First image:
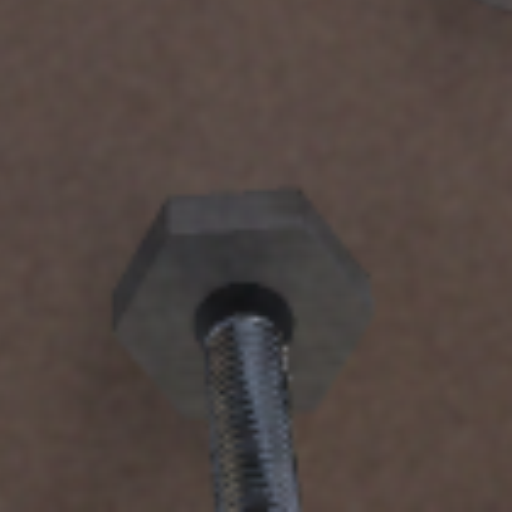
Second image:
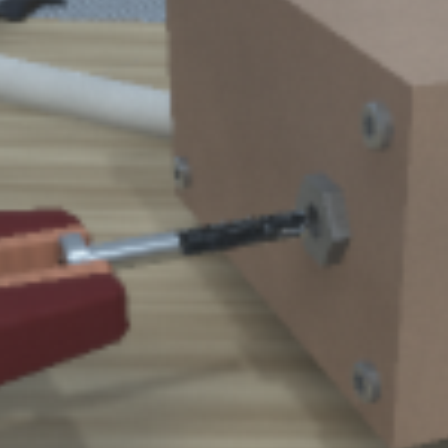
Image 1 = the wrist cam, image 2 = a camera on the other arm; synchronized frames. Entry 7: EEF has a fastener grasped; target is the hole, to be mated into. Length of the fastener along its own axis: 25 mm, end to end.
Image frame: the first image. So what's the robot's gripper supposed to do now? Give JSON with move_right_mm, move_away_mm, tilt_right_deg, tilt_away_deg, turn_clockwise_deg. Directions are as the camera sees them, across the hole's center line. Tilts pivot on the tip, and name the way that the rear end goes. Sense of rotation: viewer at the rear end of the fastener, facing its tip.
{"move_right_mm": 0.0, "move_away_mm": 0.1, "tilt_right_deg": 0, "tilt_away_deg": 0, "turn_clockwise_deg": 0}
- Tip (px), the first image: (244, 345)
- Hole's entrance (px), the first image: (243, 324)
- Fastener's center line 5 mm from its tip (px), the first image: (252, 446)
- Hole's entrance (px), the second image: (313, 221)
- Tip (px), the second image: (302, 222)
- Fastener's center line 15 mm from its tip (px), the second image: (164, 247)
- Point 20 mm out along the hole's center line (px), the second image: (126, 254)
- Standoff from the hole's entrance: 1 mm
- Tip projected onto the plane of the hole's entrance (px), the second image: (313, 220)
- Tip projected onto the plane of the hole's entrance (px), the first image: (242, 323)
